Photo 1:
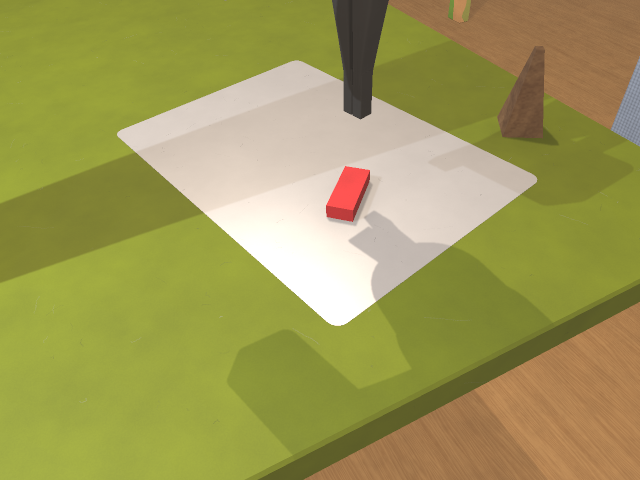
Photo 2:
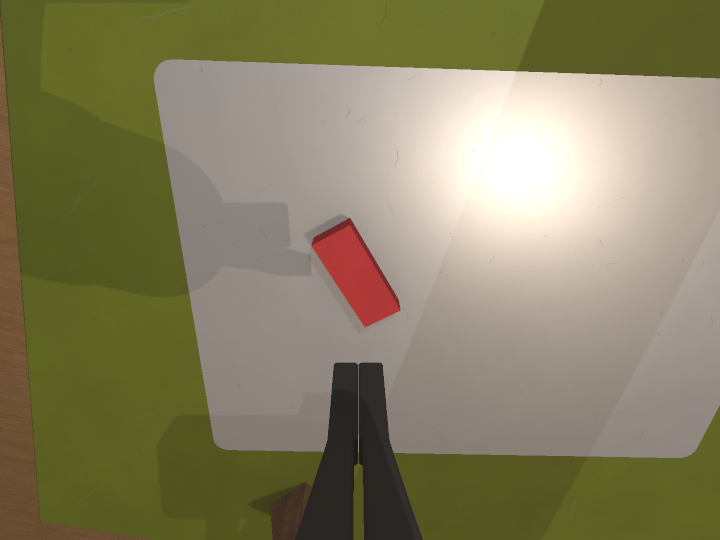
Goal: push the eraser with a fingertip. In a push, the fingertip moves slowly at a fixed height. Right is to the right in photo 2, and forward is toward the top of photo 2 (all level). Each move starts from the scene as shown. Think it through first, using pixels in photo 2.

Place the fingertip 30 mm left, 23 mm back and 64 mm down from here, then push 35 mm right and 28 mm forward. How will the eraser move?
Center of mass: (357, 274)
Path: (298, 329) to (367, 280)
Looking along the push, its line passes 5 mm right of the center of mass.
Pushing on the right turns it counterclockwise.
Answer: It slides, and turns counterclockwise by about 40° (seen from above).

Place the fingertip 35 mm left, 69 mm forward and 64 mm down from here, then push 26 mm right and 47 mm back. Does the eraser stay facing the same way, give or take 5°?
Center of mass: (357, 274)
Path: (272, 140) to (338, 245)
Looking along the push, its line passes 1 mm right of the center of mass.
That leaves almost no lever to turn it.
Answer: Yes

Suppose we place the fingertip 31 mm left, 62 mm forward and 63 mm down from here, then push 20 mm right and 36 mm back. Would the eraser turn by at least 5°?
Center of mass: (357, 274)
Path: (283, 157) to (333, 237)
The line of the push goes through the center of mass.
That leaves almost no lever to turn it.
Answer: No.

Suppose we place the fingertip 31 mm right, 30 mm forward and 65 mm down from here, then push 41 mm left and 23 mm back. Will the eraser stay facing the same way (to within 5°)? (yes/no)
Center of mass: (357, 274)
Path: (425, 228) to (337, 273)
Looking along the push, its line passes 5 mm right of the center of mass.
Pushing on the right turns it counterclockwise.
Answer: no

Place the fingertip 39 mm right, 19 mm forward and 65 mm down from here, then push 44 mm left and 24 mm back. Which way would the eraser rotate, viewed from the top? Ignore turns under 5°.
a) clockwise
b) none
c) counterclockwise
Center of mass: (357, 274)
Path: (440, 251) to (348, 297)
Looking along the push, its line passes 9 mm left of the center of mass.
Pushing on the left turns it clockwise.
Answer: a
